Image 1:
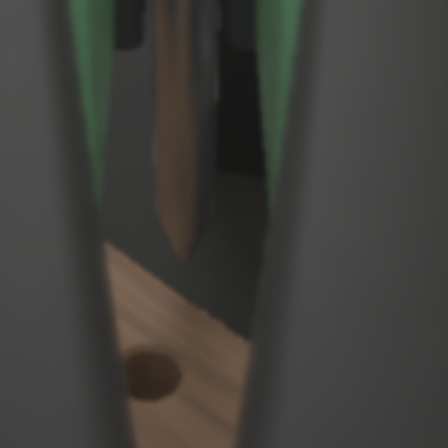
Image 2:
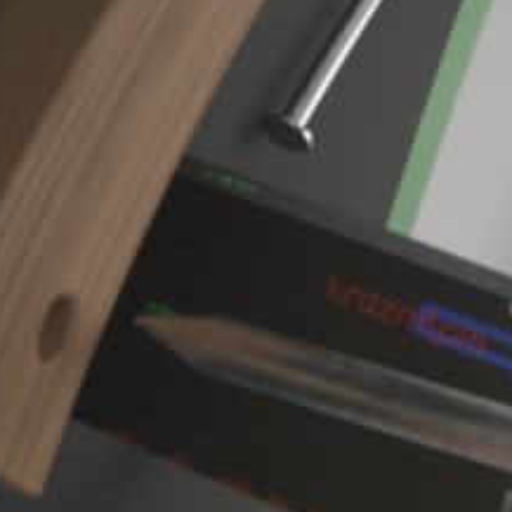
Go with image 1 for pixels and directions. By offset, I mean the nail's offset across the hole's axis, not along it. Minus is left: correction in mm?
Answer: -4 mm
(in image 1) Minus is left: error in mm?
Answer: 4 mm
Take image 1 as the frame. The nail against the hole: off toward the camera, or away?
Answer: away
